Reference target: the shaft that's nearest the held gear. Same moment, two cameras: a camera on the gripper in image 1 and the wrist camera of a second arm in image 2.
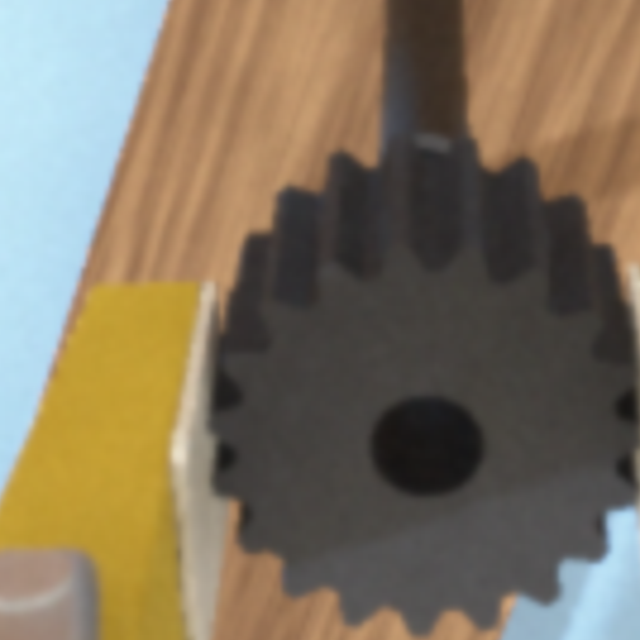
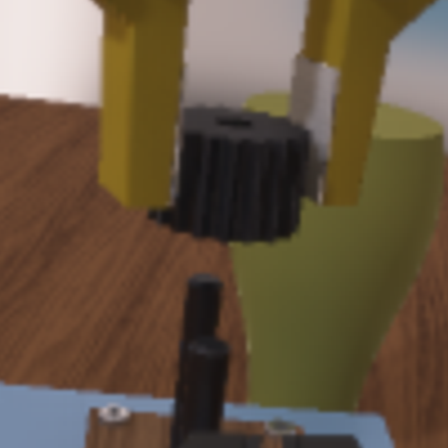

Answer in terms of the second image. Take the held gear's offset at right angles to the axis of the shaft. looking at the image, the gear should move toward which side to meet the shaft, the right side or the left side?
the left side

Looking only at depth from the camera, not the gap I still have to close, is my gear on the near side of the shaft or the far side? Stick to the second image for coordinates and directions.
It's on the near side.

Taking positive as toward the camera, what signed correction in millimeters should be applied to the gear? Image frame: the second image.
-4 mm
